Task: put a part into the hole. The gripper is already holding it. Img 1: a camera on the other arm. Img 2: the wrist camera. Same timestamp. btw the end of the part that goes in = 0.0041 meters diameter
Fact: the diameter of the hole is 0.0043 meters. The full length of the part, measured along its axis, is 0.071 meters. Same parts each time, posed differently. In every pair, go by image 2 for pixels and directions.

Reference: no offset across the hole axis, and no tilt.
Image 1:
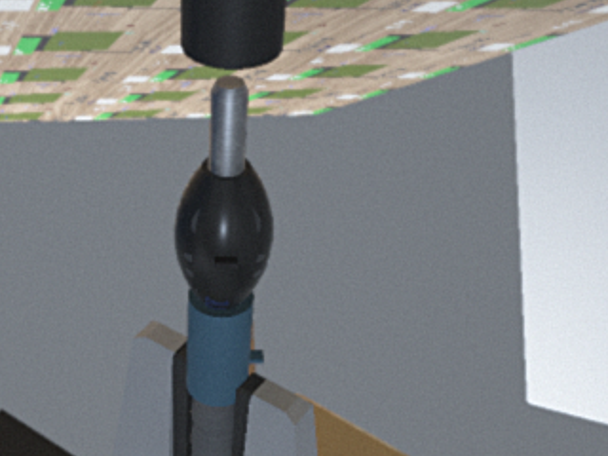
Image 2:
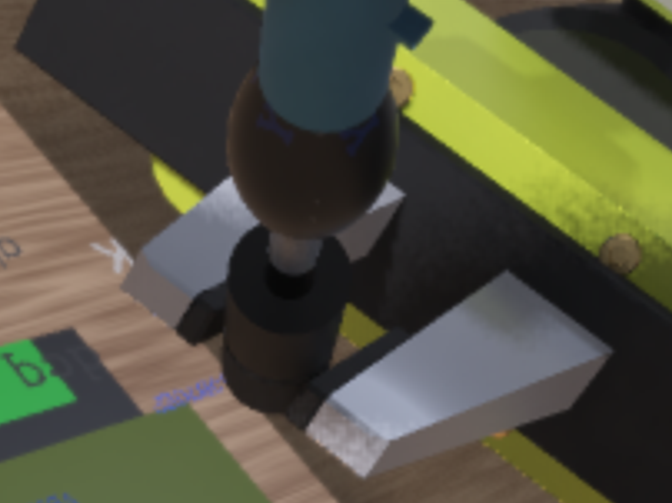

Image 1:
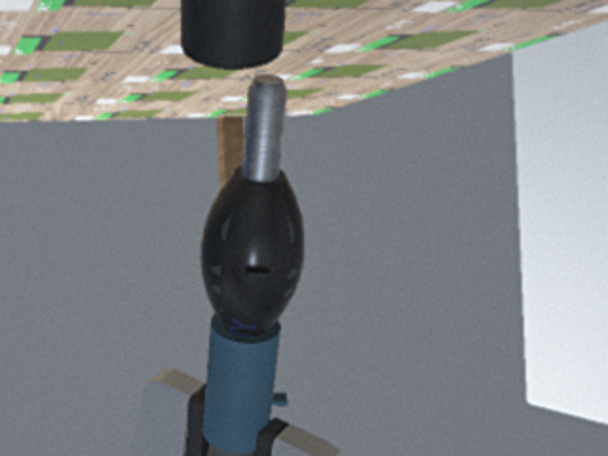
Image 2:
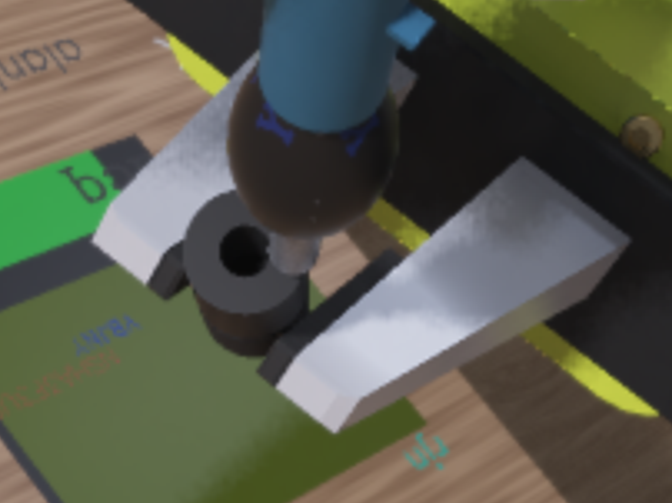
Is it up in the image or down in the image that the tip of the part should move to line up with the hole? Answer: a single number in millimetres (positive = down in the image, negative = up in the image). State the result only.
-1.1

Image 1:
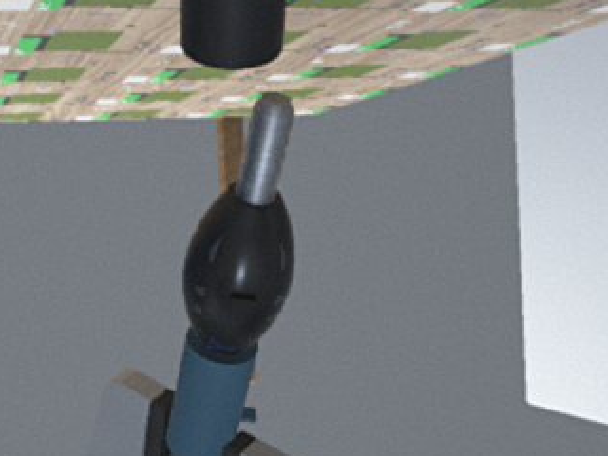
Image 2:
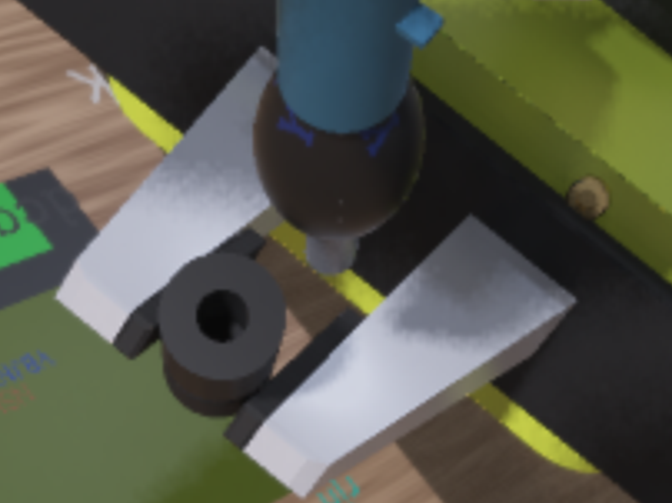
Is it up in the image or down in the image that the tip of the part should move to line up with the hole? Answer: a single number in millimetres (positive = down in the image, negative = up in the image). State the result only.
4.7

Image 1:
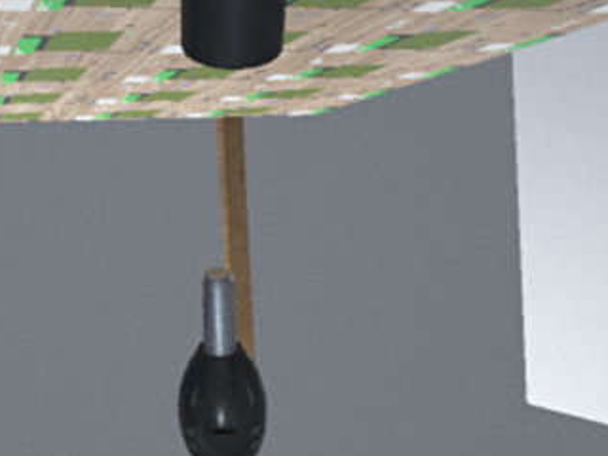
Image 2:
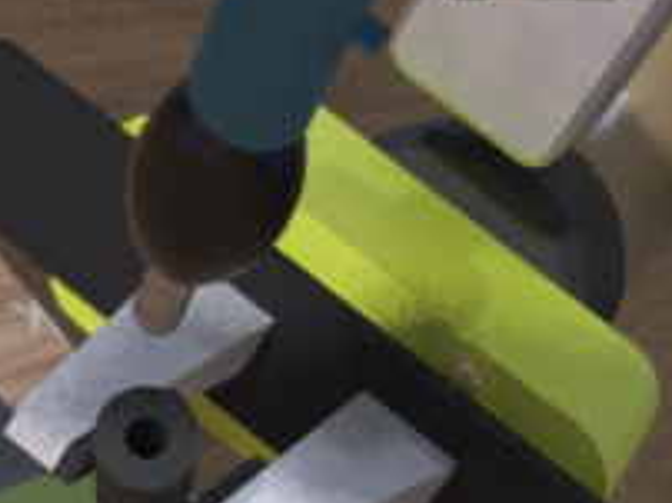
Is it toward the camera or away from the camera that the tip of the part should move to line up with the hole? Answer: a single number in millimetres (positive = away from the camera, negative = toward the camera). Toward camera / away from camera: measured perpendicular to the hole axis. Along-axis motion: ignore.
-1.0
